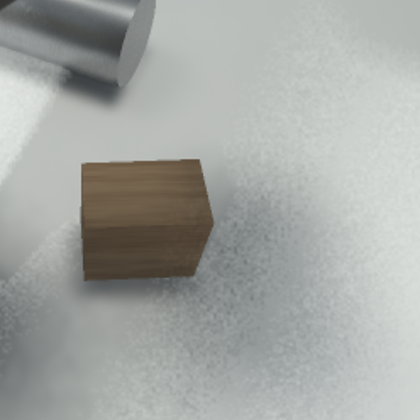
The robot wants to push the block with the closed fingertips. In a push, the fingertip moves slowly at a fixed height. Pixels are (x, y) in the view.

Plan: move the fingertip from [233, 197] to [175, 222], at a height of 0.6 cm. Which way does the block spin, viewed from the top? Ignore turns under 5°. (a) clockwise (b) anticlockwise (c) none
c
